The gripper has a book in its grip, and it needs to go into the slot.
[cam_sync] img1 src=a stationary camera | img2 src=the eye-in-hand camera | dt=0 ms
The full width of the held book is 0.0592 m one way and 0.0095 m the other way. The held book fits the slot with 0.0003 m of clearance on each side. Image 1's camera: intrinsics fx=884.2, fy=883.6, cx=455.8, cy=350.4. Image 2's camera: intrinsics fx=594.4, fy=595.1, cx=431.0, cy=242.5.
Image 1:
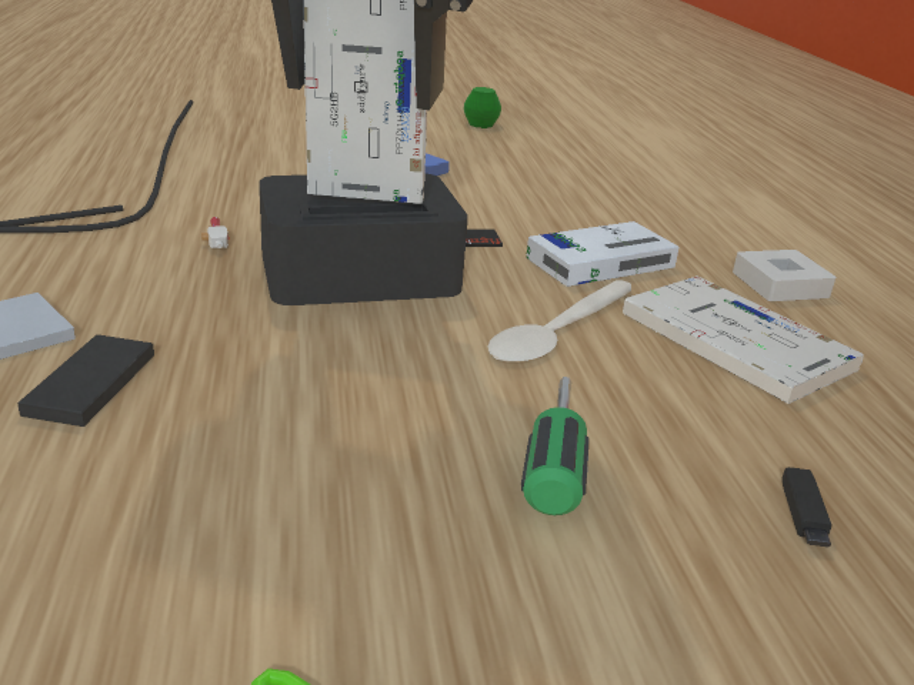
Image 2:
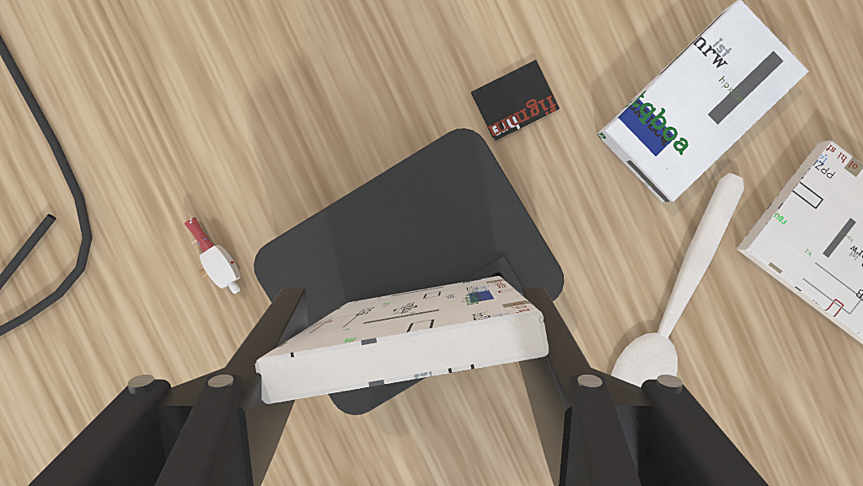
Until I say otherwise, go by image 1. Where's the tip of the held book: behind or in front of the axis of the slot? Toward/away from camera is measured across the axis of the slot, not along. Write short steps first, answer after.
Tip at (365, 196), slot at (368, 208)
Gap along the axis ≈ 3.2 mm
Pushed straight in, it lands at (365, 201)
Its miss has a component of 6.8 px away from the viewer
Scale that way ≈ 0.68 px/mm
Offset = 6.8 / 0.68 = 10.0 mm
Answer: behind
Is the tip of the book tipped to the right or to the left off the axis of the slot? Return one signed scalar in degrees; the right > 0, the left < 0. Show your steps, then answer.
Tip at (365, 196)
50 mm back along its center line: (366, 97)
If it were straight, that would be at (367, 97)
The difference has a component of 1.2 px to the left
At about 2.07 px/mm, that's 1.2 / 2.07 = 0.6 mm
Its back end leans asin(0.6 / 50) = 1° that way, so its tip points to the right
Answer: 1
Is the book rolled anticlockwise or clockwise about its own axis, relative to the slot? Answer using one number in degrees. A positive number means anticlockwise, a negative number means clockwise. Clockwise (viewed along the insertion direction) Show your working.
Across its tip, its midline runs from (309, 191) to (422, 201)
Matched to the slot, that would run from (307, 197) to (421, 194)
So it's rolled about 21° clockwise
Answer: -21
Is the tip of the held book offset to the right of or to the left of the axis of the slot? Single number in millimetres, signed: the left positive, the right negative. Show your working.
Tip at (365, 196), slot at (368, 208)
Gap along the axis ≈ 3.2 mm
Pushed straight in, it lands at (365, 201)
Its miss has a component of 3.2 px to the left
Scale that way ≈ 1.97 px/mm
Offset = 3.2 / 1.97 = 1.6 mm
Answer: 1.6
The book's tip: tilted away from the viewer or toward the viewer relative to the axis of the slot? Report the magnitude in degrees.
toward, 2°
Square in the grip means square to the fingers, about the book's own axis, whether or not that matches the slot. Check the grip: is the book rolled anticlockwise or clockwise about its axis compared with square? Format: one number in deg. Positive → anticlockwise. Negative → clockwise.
10
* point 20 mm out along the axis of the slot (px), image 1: (369, 170)
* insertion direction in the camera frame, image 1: [-0.07, 0.87, 0.49]
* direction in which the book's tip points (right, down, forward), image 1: [-0.06, 0.89, 0.46]
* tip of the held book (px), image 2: (425, 301)
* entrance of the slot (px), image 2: (438, 323)
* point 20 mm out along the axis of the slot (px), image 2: (438, 333)
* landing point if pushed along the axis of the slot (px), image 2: (425, 300)
